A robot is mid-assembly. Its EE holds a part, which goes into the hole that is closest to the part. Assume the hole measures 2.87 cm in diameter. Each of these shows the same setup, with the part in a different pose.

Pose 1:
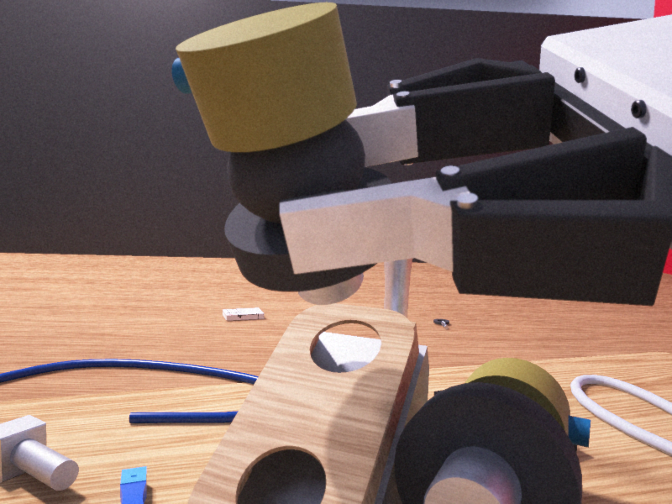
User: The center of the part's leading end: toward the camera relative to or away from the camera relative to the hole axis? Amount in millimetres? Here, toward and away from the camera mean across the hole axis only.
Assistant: 3.0 mm away
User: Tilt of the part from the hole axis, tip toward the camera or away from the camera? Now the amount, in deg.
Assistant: 2 degrees toward

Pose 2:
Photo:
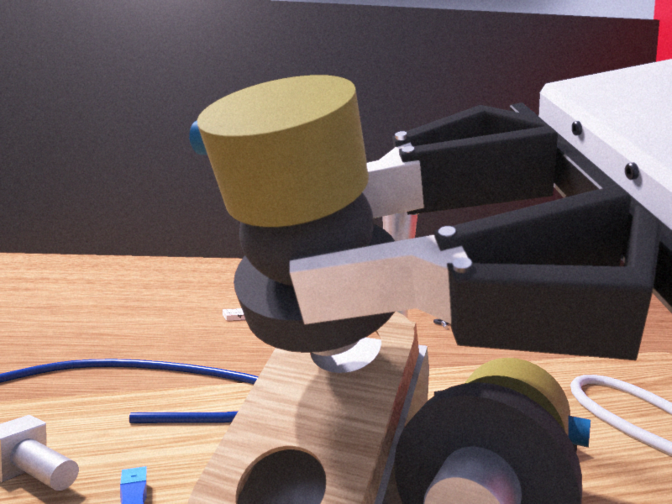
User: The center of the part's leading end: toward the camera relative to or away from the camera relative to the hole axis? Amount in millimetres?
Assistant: 1.8 mm toward
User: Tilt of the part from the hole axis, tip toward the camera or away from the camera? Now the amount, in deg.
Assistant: 0 degrees

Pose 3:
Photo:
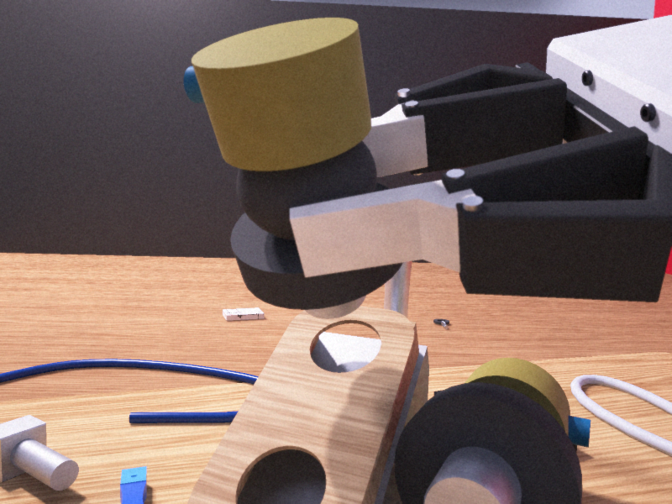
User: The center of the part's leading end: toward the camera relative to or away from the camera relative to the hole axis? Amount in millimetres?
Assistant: 0.0 mm
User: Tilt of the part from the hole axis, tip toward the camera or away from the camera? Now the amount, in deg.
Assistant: 0 degrees

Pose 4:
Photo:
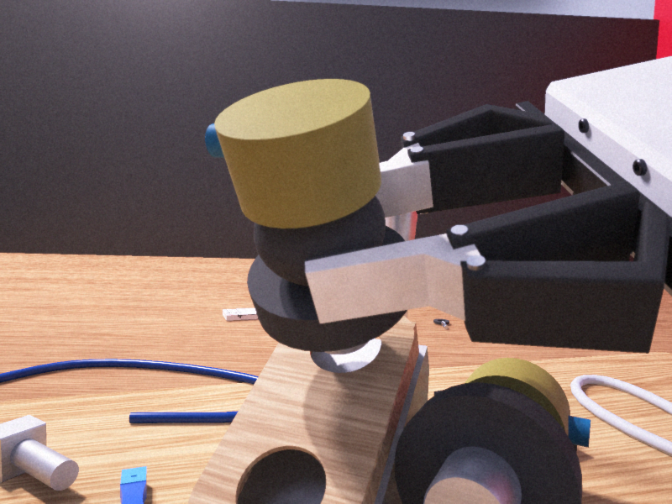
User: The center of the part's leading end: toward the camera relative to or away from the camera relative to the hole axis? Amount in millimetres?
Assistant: 0.2 mm toward
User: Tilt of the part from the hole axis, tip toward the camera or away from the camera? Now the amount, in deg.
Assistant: 0 degrees

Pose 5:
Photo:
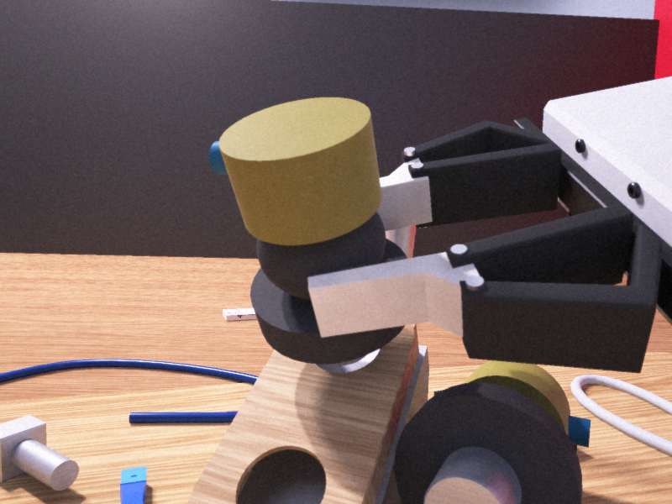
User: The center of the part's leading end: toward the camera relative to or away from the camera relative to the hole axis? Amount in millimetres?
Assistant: 0.1 mm away
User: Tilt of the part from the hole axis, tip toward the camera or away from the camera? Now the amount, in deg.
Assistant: 0 degrees

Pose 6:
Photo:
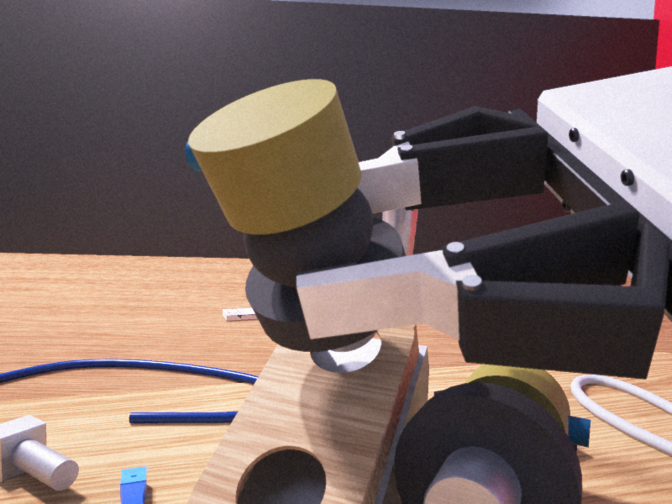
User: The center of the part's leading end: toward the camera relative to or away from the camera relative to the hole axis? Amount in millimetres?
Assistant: 0.5 mm away

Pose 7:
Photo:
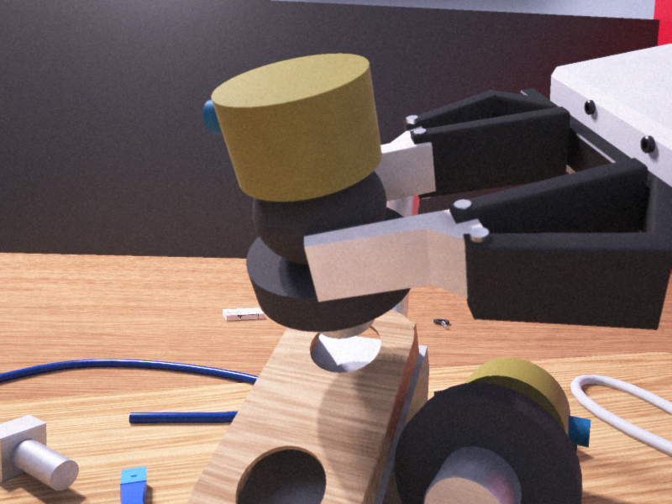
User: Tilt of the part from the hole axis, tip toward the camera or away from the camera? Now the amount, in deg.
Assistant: 1 degree toward

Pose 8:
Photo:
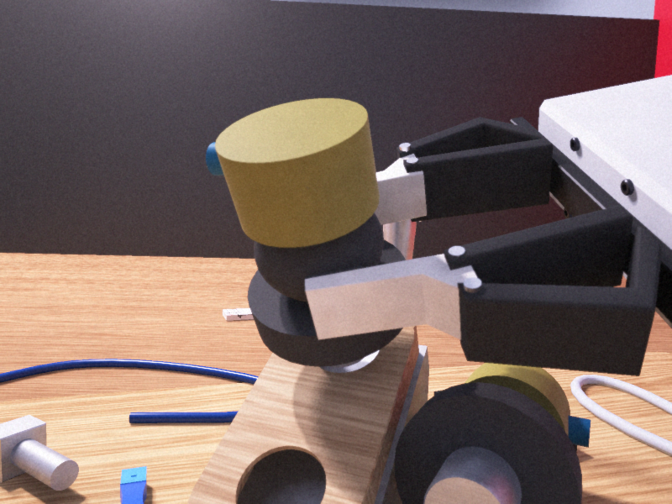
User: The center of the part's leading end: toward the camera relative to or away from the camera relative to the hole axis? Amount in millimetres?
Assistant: 0.8 mm toward
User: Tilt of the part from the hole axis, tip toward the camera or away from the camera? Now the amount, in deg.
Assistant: 0 degrees
